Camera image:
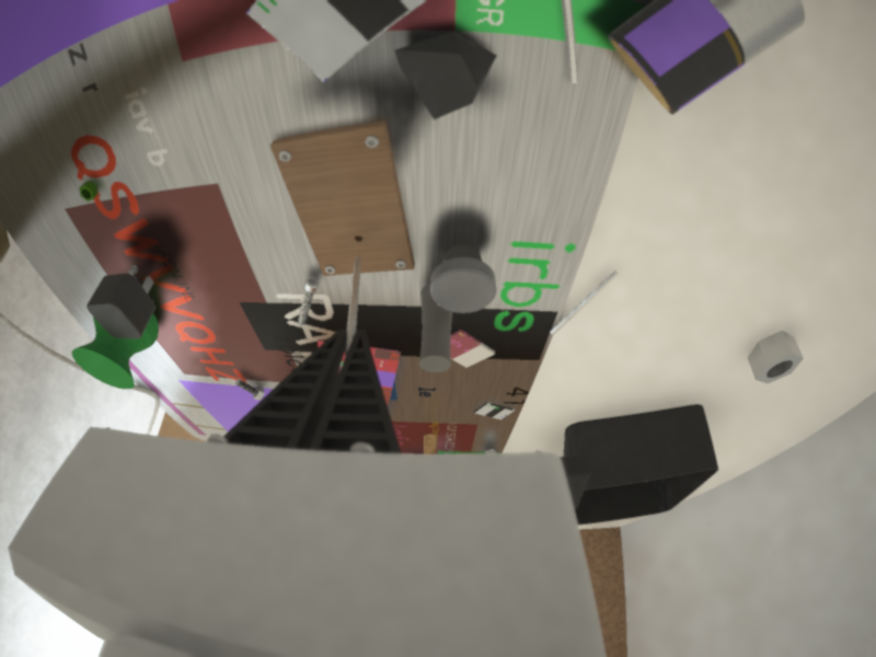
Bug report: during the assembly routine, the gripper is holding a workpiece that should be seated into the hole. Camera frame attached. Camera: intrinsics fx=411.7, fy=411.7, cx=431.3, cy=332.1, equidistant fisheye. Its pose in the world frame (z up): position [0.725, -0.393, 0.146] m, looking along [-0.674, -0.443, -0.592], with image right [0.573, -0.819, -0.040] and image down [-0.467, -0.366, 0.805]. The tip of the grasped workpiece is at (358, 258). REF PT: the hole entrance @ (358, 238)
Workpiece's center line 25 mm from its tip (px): (354, 295)
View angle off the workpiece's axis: 36.7°
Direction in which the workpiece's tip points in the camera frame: [-0.07, -0.73, 0.68]
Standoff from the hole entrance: 8.0 mm
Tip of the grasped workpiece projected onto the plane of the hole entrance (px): (361, 246)
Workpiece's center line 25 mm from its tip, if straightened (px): (349, 300)
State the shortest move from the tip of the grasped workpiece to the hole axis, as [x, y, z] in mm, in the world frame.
[3.4, 3.2, 0.0]
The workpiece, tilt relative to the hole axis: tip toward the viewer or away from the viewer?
Away
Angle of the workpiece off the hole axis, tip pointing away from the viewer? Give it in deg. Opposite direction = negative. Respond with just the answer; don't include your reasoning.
8.3
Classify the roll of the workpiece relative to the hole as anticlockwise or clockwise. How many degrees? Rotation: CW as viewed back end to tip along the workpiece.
Unclear from this view: somewhere between 24.0° clockwise and 25.0° anticlockwise. A closer look or another angle would help.
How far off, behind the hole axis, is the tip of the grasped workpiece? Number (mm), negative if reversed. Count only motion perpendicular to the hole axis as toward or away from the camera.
4.2
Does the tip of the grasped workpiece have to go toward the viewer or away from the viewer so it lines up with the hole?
Toward
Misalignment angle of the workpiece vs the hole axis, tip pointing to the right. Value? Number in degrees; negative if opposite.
-4.0
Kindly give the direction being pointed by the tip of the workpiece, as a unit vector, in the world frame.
[-0.16, 0.02, -0.99]
